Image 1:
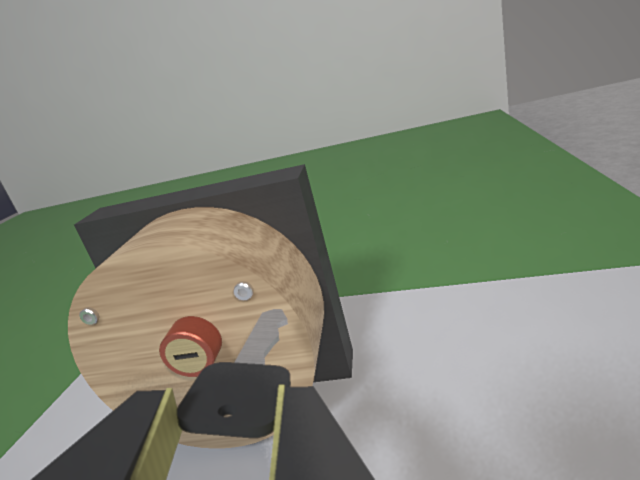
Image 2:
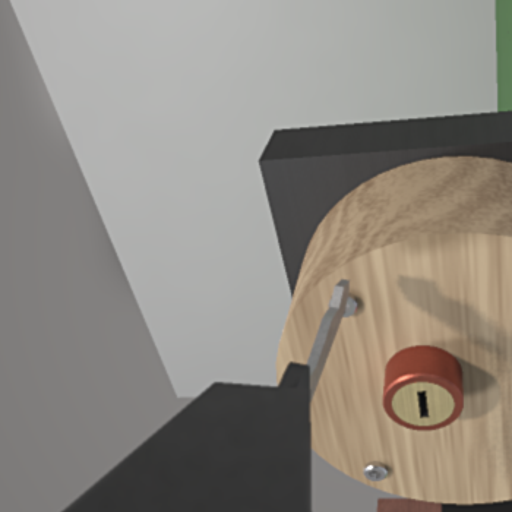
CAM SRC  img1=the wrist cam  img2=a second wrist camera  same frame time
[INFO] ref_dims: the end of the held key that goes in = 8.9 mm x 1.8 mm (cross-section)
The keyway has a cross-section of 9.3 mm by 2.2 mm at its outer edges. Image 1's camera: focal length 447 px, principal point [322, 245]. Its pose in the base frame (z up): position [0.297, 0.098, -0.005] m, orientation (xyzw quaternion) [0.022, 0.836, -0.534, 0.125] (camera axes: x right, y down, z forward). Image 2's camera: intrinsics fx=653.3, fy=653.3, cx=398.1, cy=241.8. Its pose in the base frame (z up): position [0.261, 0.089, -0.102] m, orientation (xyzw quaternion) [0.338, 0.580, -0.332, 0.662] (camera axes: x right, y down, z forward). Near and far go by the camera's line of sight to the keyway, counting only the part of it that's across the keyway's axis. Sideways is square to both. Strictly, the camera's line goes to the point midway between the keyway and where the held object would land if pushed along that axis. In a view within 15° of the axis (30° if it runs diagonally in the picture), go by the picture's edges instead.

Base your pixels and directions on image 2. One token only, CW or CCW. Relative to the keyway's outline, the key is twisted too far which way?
CW

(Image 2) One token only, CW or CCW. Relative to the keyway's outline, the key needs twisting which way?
CCW

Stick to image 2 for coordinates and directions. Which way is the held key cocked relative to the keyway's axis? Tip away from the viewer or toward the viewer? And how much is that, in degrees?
toward, 1.4°

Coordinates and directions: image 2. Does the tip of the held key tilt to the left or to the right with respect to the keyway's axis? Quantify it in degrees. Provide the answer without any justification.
right, 7.0°

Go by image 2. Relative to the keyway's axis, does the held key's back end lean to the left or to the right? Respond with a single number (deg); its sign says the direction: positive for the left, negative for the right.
7.0

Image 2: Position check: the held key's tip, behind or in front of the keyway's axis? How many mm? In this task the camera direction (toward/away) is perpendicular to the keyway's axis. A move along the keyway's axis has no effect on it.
in front, 35 mm

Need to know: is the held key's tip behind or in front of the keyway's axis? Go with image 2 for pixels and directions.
in front
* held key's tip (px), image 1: [278, 311]
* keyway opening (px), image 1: [185, 356]
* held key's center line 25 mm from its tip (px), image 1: [257, 354]
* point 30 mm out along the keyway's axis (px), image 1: [147, 423]
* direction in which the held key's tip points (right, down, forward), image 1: [0.13, -0.32, 0.94]
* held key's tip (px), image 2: [345, 284]
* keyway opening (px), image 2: [423, 404]
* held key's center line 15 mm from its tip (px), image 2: [326, 332]
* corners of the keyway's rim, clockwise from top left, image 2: [416, 391], [426, 390], [429, 417], [420, 417]
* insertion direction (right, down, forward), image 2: [0.05, -0.55, 0.83]
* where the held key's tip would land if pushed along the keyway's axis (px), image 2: [346, 281]
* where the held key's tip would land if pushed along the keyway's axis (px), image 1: [278, 309]

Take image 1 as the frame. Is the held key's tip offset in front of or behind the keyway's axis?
in front

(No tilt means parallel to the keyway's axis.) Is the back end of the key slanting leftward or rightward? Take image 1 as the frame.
It slants leftward.

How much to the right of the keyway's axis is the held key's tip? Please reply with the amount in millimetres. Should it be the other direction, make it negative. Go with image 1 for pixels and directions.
22

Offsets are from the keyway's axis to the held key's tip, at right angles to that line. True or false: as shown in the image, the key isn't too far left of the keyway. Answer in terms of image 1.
True
